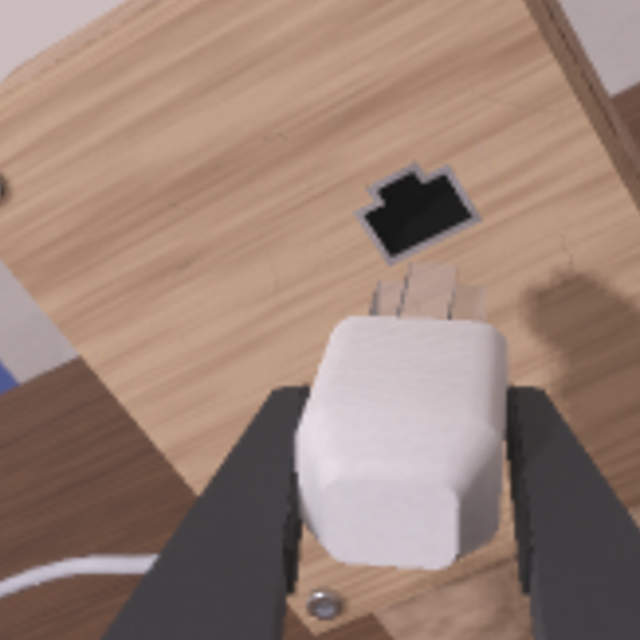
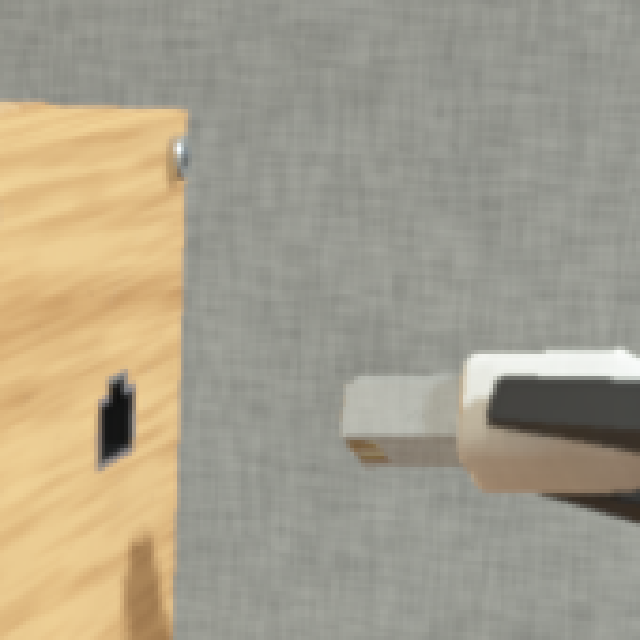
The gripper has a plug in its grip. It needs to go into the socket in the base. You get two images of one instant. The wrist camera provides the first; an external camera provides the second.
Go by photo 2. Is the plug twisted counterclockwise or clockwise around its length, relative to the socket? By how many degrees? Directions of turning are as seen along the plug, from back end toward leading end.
Clockwise, 31°
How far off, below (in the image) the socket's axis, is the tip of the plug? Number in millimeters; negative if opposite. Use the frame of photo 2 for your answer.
-2.3
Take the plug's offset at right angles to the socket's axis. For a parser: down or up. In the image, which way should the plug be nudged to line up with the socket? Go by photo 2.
down
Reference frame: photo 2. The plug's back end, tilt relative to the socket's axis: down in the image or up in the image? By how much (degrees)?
Up, 5°
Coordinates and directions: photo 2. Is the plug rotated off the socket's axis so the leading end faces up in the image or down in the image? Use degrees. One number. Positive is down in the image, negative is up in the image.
+5
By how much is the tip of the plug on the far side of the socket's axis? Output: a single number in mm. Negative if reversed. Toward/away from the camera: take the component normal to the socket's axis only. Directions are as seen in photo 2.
+3.7
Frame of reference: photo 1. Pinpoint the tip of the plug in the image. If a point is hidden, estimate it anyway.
[432, 309]
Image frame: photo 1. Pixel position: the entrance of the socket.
[417, 216]
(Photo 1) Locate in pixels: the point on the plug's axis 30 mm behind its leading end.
[402, 461]
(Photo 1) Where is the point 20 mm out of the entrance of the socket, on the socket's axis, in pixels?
[410, 292]
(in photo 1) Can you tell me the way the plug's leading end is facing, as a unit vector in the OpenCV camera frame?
[0.10, -0.43, 0.90]
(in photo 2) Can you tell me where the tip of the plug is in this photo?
[353, 426]
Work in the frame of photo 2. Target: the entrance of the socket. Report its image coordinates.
[115, 426]
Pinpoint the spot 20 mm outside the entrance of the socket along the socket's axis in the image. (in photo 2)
[268, 438]
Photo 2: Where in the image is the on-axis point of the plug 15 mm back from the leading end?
[474, 424]
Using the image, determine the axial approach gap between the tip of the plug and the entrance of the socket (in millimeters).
29.6 mm
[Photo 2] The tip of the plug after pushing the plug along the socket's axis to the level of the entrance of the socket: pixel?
[127, 409]
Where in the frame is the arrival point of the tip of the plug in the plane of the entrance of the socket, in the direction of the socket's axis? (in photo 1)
[439, 193]
